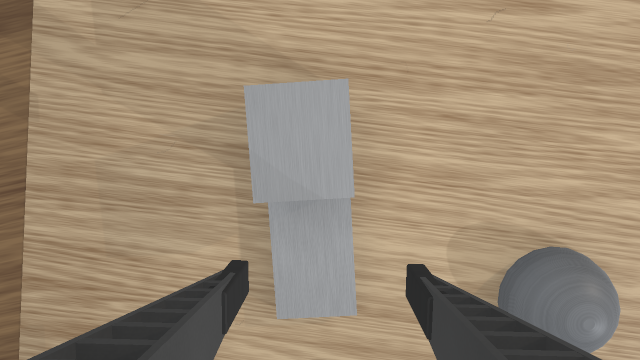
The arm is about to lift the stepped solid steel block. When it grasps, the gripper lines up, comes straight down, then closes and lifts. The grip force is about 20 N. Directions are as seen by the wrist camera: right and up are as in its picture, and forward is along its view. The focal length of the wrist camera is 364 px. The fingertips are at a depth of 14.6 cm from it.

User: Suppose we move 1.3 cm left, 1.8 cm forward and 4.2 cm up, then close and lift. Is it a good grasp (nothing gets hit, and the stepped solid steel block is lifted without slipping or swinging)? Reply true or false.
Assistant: true

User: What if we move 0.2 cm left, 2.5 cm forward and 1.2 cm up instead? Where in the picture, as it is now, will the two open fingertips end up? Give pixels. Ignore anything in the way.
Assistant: (255, 236) and (389, 239)

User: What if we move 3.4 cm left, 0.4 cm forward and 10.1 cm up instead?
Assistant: (168, 30) and (319, 31)

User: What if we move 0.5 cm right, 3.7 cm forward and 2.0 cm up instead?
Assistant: (273, 217) and (399, 219)

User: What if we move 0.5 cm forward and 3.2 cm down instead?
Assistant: (251, 351) and (403, 355)

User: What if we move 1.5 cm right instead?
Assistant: (286, 277) and (443, 280)

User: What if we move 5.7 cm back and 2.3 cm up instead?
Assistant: (203, 245) and (461, 250)

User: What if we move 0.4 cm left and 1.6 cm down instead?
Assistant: (237, 315) and (394, 319)
